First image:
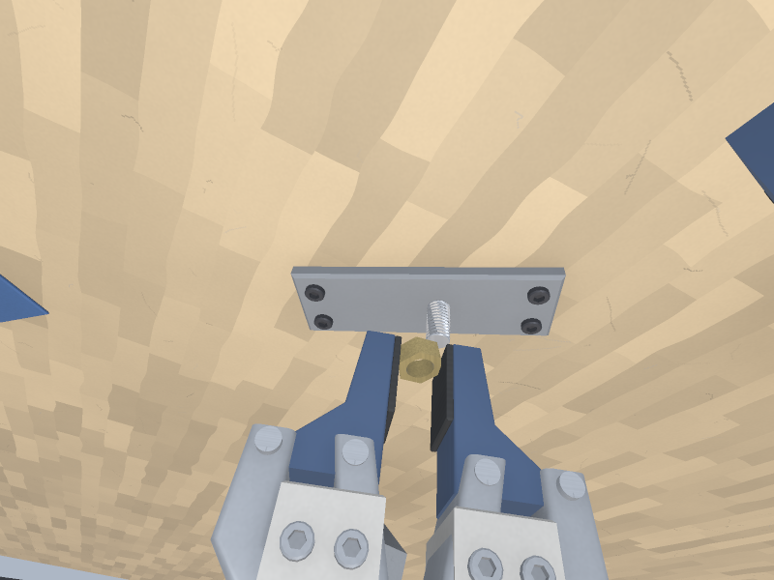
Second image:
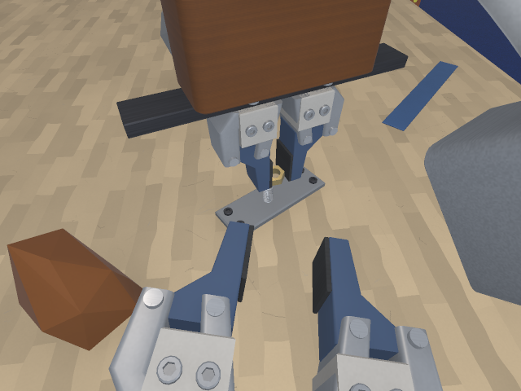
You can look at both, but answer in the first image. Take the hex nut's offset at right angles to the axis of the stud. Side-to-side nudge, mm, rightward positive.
5 mm

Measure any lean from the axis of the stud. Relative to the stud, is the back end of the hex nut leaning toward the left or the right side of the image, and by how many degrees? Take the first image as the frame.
Toward the right side, 11 degrees

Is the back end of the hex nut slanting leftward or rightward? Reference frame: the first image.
It slants rightward.

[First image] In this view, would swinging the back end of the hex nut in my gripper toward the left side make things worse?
No

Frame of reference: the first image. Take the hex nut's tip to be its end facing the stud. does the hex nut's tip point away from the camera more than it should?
yes

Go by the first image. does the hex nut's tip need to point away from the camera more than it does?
no
